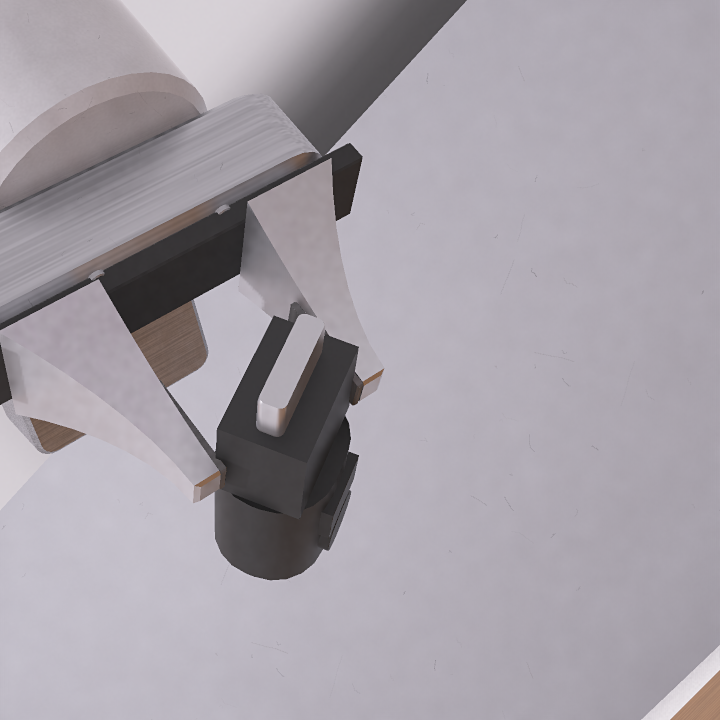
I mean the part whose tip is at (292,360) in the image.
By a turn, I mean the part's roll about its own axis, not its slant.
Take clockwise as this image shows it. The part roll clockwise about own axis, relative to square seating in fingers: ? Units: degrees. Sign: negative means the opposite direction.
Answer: -32
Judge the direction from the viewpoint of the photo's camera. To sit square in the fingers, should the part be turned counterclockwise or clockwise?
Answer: Clockwise
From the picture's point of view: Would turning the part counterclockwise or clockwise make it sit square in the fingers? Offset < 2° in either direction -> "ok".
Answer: Clockwise
